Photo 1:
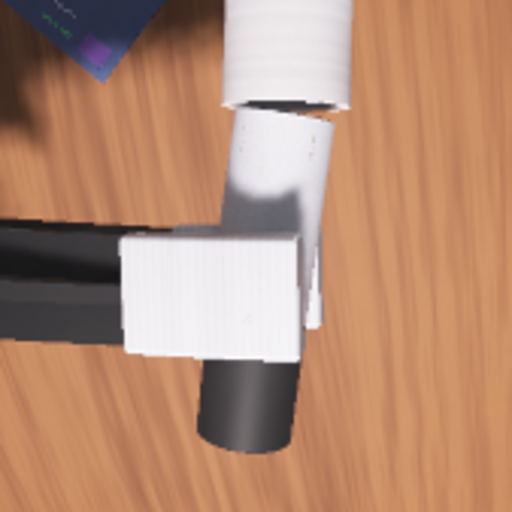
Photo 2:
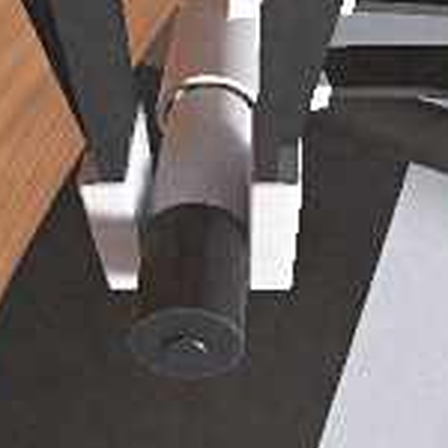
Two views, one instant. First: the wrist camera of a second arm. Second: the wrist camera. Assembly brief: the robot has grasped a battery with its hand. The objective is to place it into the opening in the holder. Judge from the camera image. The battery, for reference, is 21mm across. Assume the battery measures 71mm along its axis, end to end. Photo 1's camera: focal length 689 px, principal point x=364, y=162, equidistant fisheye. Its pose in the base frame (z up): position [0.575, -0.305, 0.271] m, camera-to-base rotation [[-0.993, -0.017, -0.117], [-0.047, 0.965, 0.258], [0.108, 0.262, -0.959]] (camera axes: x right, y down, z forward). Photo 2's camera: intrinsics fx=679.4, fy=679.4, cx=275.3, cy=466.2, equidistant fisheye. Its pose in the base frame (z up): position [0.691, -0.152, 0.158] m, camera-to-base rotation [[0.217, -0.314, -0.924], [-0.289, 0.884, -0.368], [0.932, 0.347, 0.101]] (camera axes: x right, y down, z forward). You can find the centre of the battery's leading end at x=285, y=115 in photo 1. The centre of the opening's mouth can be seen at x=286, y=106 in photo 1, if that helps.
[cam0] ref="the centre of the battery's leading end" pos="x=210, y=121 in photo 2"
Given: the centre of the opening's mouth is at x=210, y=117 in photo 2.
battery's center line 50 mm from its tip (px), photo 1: x=253, y=349
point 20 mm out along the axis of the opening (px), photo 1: x=284, y=202
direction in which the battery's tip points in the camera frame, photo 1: [0.14, -0.99, 0.02]
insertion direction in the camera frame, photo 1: [0.02, -1.00, 0.01]
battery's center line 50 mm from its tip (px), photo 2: x=193, y=265
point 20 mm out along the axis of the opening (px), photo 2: x=203, y=173
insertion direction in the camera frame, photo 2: [0.02, -0.95, 0.33]
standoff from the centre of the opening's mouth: 1.8 mm
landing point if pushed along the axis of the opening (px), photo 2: x=210, y=116
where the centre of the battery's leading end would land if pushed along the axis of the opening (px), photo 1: x=285, y=106
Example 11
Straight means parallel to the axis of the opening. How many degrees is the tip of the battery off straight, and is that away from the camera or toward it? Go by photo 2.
7.4°, away from the camera
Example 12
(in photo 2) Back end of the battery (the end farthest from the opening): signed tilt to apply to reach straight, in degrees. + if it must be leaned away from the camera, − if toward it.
7.4°
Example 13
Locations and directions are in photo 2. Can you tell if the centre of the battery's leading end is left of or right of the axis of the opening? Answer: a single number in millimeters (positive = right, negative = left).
+0.1
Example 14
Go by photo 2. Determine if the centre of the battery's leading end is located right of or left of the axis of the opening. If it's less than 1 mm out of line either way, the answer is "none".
none
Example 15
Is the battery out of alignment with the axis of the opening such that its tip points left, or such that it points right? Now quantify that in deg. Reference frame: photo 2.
0.0 degrees
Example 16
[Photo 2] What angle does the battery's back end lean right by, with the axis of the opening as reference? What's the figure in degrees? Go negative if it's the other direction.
0.0
